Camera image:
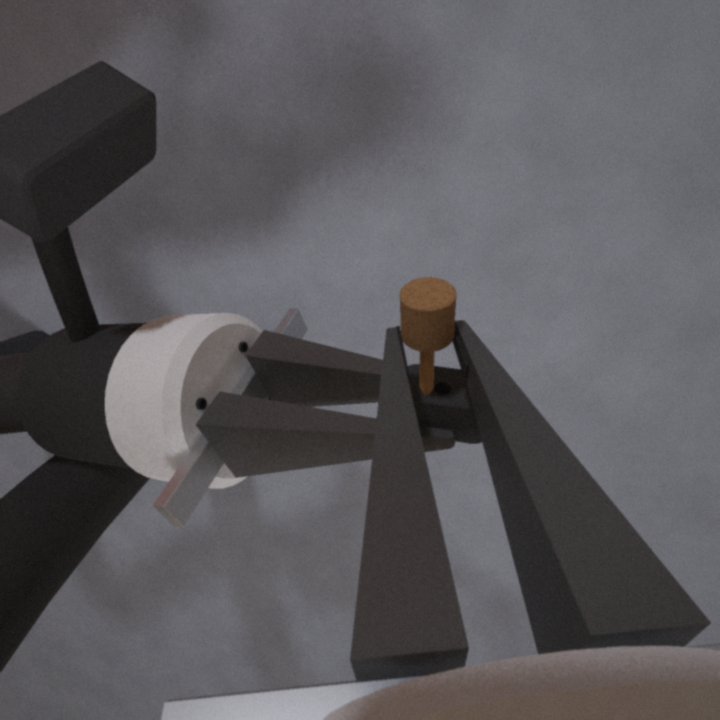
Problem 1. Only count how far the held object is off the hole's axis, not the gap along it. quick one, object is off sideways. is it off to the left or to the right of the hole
to the left
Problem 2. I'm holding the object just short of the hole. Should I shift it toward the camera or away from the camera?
I should shift it away from the camera.
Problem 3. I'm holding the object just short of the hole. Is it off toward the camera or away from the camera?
It's off toward the camera.
